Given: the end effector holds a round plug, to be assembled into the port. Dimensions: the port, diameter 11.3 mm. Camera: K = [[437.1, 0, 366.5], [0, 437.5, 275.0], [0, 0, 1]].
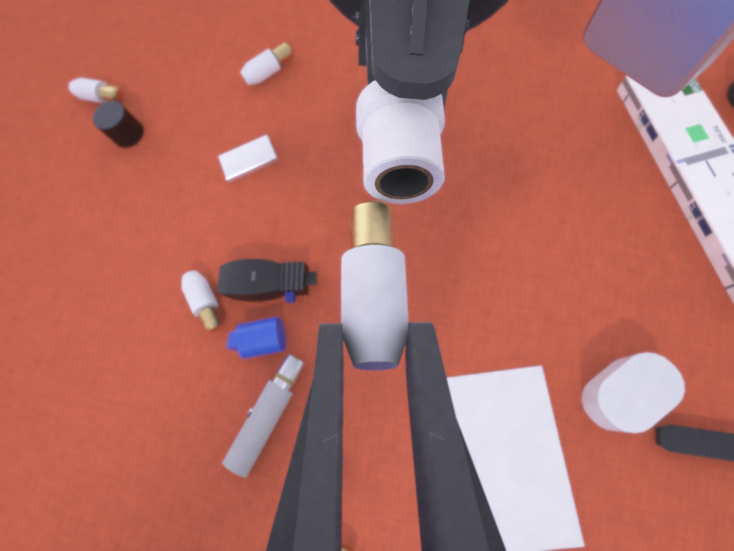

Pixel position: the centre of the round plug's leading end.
(371, 208)
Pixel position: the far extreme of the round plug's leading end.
(372, 216)
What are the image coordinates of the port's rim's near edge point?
(404, 167)
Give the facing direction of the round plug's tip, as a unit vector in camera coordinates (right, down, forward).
[-0.02, -0.92, 0.39]
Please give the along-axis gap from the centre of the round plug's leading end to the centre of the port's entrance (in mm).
0.7 mm
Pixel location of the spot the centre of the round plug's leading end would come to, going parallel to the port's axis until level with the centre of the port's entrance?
(371, 205)
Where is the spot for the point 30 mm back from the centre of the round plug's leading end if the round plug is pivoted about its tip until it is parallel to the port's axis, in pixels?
(374, 324)
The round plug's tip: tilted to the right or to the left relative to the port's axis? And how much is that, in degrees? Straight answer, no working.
0 deg
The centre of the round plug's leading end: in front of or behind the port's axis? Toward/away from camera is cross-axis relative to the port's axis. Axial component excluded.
behind
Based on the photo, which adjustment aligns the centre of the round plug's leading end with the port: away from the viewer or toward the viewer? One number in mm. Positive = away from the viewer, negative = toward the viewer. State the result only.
-9.1
